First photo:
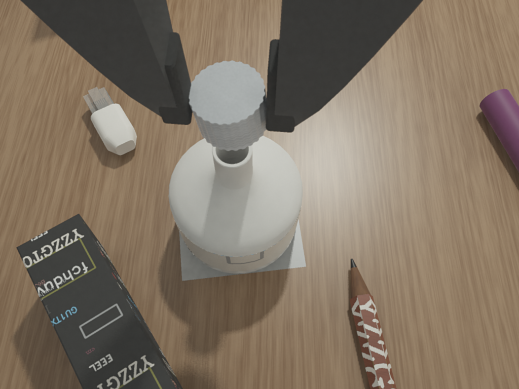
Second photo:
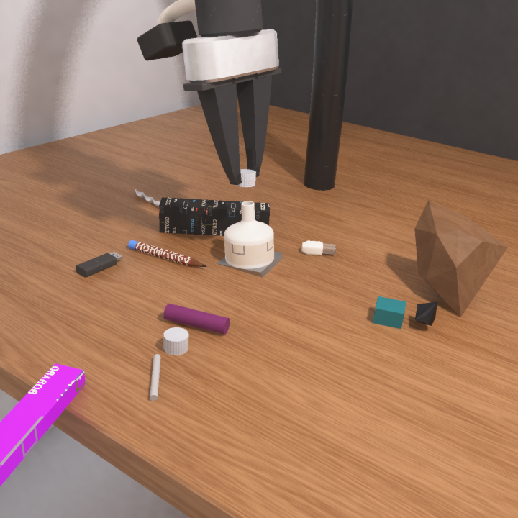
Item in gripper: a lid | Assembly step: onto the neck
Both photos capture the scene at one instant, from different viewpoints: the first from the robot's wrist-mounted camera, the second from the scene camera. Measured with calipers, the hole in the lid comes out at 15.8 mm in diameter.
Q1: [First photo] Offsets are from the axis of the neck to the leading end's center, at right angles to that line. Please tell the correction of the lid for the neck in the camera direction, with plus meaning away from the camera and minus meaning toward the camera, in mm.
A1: +1.4 mm
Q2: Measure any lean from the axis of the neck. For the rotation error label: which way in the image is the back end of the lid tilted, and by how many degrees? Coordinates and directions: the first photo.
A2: Left, 5°
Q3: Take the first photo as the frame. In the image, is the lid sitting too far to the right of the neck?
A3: Yes
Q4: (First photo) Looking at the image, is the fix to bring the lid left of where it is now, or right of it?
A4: The fix is to bring it left.
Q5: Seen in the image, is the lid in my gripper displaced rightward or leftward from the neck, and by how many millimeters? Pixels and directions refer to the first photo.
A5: Rightward, 1.2 mm
